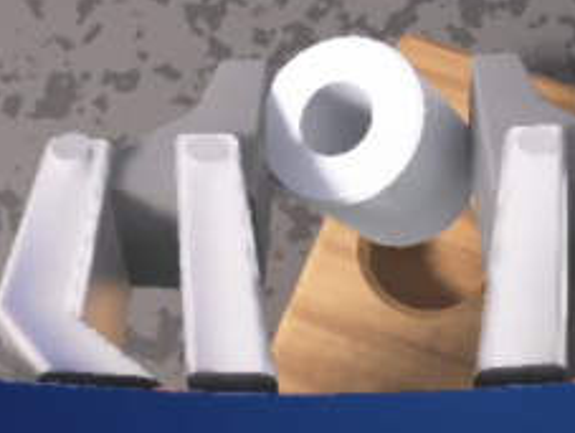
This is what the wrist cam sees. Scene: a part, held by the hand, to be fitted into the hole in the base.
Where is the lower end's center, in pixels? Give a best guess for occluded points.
(404, 170)
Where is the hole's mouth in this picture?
(431, 247)
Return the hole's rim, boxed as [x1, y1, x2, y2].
[367, 187, 494, 308]
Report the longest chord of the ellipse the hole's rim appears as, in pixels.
127 px
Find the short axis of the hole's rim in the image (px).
120 px
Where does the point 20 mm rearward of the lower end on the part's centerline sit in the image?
(346, 126)
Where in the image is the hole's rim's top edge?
(429, 187)
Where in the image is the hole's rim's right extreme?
(494, 245)
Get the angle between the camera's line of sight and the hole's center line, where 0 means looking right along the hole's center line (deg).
12°
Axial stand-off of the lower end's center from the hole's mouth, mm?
Can't tell exactly when looking along the axis: probably 34 to 54 mm. A side view would help.
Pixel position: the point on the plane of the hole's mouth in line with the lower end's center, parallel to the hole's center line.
(399, 238)
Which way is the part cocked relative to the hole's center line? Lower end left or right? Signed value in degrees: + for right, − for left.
21
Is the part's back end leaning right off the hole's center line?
no
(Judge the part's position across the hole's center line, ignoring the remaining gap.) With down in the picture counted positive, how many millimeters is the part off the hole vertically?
-1.7 mm
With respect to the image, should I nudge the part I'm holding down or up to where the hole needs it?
down
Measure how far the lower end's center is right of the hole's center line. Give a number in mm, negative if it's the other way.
-5.4
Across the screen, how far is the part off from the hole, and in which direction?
5.4 mm to the left
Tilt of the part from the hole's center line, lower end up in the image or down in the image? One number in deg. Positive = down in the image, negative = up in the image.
1
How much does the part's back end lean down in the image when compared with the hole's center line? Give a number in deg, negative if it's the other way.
-1
